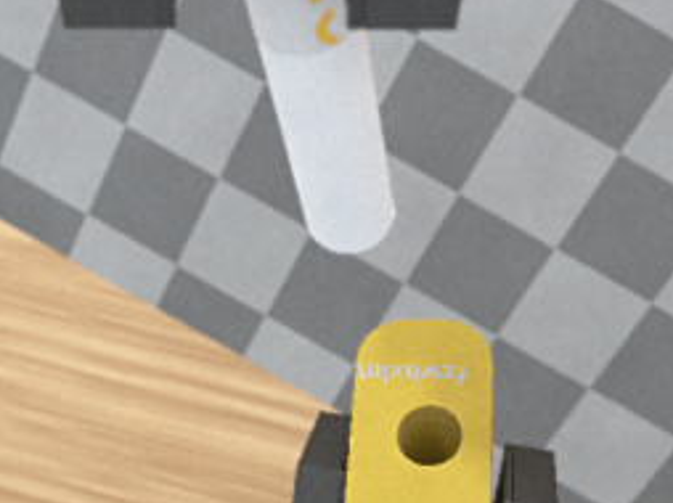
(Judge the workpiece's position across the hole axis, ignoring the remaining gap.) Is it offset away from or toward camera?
Away
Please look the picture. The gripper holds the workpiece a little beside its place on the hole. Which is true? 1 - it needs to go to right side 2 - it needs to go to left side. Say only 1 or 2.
1
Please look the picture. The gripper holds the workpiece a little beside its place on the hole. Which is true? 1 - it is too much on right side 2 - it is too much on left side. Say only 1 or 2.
2
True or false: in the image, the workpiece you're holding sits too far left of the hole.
True
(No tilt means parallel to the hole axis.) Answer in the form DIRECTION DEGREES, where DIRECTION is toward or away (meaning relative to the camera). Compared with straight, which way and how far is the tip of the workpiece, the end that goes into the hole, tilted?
toward 6
